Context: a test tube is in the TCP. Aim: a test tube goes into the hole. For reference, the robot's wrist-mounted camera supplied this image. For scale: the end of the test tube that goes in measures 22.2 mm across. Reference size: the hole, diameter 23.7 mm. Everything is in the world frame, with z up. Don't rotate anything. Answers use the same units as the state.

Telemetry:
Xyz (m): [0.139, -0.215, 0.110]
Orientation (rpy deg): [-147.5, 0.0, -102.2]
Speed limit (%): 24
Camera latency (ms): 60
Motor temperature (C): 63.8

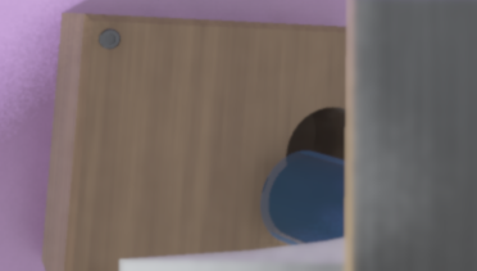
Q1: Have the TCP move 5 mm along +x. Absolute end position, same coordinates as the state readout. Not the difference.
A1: [0.144, -0.215, 0.110]
